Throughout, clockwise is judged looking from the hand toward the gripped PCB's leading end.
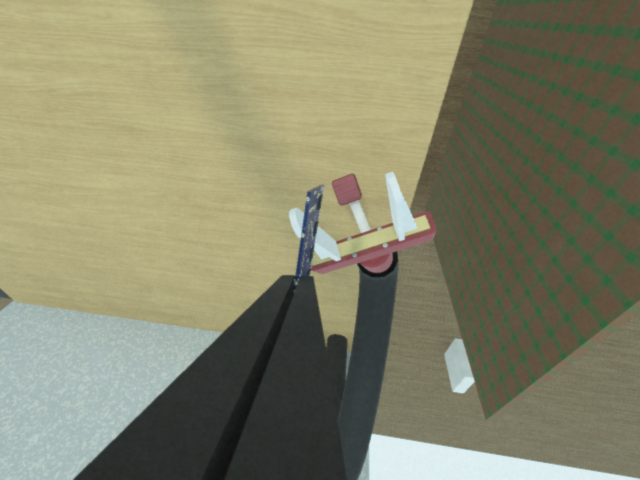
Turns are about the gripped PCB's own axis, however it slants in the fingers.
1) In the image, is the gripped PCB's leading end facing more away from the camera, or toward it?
away

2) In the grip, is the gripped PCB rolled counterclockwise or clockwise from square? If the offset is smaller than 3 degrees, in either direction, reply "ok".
clockwise

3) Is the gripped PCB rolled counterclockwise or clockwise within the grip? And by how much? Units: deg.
7 degrees clockwise
